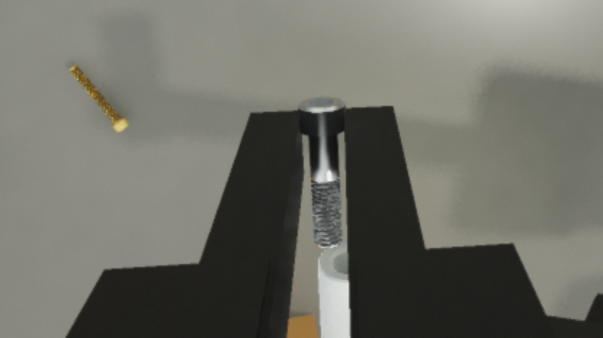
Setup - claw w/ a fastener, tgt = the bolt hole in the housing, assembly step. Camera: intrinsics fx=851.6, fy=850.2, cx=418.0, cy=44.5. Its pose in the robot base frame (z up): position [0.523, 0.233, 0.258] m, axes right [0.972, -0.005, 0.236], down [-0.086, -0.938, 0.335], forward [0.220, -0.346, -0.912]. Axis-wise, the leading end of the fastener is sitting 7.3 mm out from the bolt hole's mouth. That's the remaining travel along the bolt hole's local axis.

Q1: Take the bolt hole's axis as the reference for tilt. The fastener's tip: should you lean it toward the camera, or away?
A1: away

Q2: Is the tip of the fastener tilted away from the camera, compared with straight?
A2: No

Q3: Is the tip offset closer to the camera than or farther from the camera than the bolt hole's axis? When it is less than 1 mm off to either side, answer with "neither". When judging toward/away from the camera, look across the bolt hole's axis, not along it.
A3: closer

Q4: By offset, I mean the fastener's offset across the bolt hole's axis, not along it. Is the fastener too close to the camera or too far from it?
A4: Too close

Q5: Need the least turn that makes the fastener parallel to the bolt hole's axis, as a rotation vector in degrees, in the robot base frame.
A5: [12, 0, 1]

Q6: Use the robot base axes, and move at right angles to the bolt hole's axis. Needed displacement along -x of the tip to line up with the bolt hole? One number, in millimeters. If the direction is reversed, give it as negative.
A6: -4.7

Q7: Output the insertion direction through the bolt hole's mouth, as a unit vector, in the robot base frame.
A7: [0.00, -1.00, -0.07]

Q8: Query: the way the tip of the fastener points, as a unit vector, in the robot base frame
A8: [-0.01, -0.99, 0.14]

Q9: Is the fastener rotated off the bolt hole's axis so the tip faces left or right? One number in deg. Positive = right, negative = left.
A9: 1

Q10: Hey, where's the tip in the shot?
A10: (328, 241)

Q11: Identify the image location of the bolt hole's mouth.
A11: (350, 260)

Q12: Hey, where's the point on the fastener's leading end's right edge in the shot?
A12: (342, 240)

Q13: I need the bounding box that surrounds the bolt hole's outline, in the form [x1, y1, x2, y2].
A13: [332, 248, 368, 271]

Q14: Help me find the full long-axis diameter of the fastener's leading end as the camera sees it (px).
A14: 29

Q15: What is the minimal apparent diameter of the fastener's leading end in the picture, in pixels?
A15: 12

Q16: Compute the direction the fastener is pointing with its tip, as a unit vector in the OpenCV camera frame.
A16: [0.02, 0.98, 0.21]

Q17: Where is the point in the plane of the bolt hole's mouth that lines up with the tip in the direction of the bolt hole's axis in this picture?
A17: (329, 270)

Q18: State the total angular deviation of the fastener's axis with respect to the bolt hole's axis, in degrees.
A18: 12
